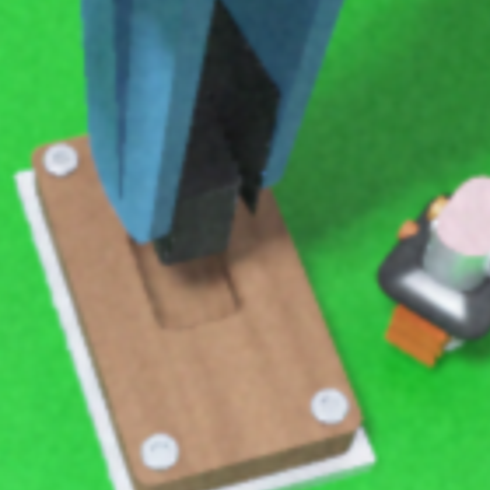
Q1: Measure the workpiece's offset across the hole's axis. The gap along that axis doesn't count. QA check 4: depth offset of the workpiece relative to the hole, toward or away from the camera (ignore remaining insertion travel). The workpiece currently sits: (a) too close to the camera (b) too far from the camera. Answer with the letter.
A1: b

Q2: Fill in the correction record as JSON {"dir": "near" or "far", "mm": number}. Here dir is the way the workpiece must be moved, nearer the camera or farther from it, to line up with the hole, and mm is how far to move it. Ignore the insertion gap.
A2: {"dir": "near", "mm": 5.2}

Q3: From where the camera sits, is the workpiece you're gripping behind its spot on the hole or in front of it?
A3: Behind

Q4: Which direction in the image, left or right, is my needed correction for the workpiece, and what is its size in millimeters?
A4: Right, 2.1 mm

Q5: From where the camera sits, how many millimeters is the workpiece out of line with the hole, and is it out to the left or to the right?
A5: 2.1 mm, to the left

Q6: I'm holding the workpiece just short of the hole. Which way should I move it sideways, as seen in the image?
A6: Right.

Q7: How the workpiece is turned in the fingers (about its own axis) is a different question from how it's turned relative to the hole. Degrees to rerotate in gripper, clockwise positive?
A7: -11°

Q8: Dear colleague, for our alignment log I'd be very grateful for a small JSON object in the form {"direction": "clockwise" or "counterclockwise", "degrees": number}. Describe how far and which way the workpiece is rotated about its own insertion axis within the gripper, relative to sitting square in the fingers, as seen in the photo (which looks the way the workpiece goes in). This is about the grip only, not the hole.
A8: {"direction": "clockwise", "degrees": 11}

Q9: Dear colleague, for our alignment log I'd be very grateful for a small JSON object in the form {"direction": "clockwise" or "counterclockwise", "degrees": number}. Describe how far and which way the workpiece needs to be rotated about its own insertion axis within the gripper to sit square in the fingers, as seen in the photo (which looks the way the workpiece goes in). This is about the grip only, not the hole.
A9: {"direction": "counterclockwise", "degrees": 11}

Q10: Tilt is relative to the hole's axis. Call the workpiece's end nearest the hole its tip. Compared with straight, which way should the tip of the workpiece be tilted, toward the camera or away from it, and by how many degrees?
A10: Toward the camera, 4°

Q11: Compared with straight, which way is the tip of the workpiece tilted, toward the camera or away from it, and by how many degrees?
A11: Away from the camera, 4°
